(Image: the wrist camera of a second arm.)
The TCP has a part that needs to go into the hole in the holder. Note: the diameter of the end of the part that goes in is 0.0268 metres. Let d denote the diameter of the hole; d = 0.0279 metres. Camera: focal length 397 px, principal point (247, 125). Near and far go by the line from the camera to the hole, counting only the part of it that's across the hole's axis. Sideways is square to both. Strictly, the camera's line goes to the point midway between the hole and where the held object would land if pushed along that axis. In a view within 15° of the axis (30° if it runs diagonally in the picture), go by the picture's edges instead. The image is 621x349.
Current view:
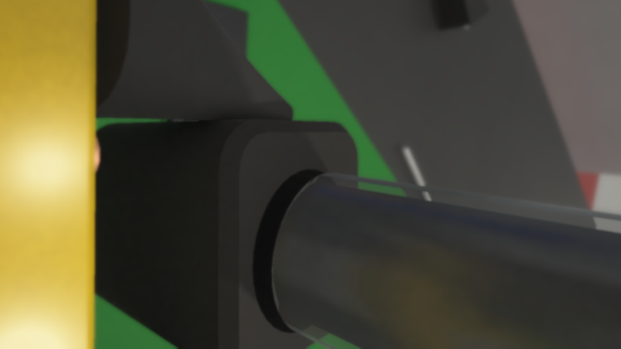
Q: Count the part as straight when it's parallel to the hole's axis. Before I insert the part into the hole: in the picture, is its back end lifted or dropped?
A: Dropped
